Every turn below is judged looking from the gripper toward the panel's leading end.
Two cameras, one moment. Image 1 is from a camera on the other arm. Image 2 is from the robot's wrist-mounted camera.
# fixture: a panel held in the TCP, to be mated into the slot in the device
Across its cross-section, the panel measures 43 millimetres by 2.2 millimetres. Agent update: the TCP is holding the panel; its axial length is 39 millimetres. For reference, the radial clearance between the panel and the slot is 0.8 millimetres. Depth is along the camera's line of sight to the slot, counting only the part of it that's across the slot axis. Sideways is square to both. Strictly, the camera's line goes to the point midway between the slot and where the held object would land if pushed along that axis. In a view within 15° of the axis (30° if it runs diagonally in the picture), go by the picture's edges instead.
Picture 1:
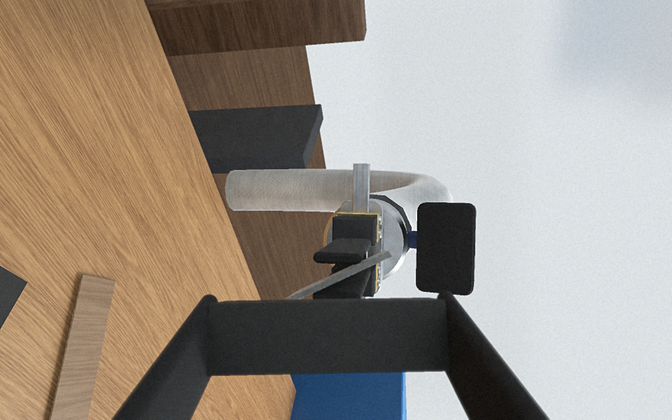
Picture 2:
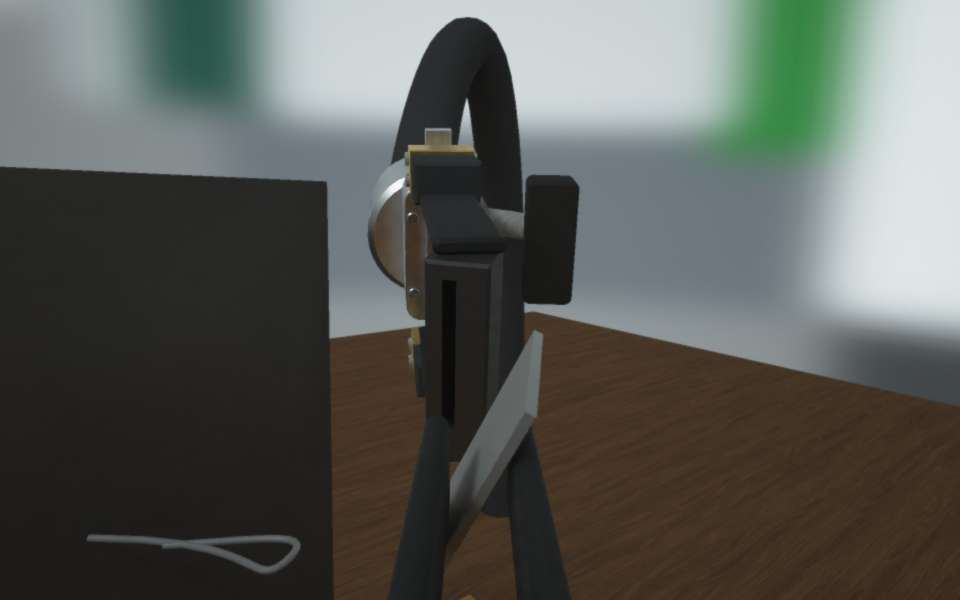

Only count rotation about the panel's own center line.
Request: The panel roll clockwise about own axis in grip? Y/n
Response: yes
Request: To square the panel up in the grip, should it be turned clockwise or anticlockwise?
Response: anticlockwise
